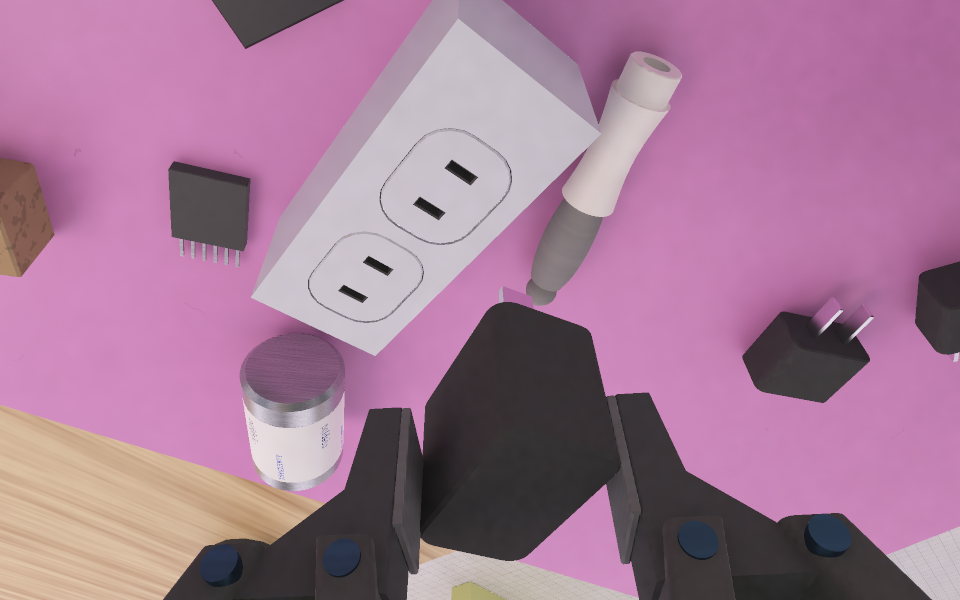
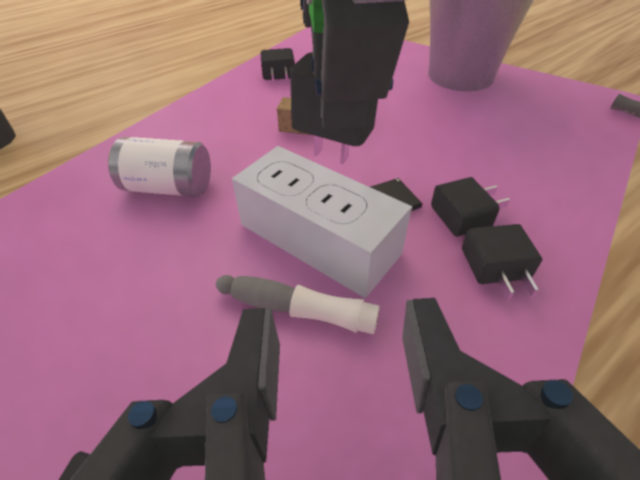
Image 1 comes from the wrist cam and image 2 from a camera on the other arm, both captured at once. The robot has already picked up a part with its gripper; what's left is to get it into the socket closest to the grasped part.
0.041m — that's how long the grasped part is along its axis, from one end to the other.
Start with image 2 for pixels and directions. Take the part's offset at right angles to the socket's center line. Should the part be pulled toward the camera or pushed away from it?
pushed
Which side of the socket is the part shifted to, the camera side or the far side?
The camera side, 11.5 mm.
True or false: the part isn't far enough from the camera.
True
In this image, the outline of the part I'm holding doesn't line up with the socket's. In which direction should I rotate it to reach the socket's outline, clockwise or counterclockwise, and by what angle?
Clockwise, 13°.
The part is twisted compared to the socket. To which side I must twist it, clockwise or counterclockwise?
Clockwise
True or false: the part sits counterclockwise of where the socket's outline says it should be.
True.
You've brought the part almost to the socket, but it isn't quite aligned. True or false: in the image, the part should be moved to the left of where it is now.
False
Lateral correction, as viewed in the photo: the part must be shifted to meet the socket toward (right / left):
Right
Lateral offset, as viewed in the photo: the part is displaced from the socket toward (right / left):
Left
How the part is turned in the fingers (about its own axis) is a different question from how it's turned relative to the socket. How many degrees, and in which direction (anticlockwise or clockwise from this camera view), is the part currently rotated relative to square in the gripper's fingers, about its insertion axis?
30°, clockwise
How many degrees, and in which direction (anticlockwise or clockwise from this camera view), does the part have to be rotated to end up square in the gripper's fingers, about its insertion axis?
30°, anticlockwise
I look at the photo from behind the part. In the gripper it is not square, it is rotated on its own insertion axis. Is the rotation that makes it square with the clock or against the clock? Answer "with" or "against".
against
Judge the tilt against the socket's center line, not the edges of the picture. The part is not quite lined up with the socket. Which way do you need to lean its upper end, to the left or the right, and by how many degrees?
To the left, 2°
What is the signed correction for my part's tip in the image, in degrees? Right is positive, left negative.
2°
